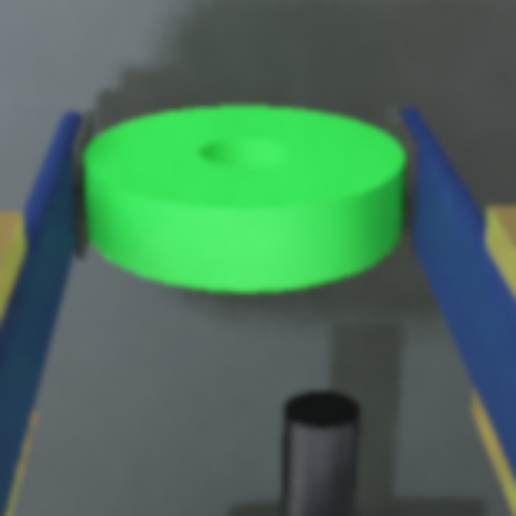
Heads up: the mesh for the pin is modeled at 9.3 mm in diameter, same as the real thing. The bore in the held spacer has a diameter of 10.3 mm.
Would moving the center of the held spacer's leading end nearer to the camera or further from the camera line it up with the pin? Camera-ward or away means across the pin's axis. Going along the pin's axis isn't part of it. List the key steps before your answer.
Leading end at (243, 225), pin at (321, 409)
Gap along the axis ≈ 22.6 mm
Pushed straight on, it lands at (242, 395)
Its miss has a component of 13.0 px further from the camera
Scale that way ≈ 4.17 px/mm
Offset = 13.0 / 4.17 = 3.1 mm
Answer: Nearer
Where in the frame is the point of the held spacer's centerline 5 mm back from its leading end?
(244, 184)
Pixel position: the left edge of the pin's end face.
(282, 408)
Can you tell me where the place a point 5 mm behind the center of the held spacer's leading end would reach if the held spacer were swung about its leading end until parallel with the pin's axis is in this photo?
(244, 184)
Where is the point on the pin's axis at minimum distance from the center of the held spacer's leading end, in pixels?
(327, 237)
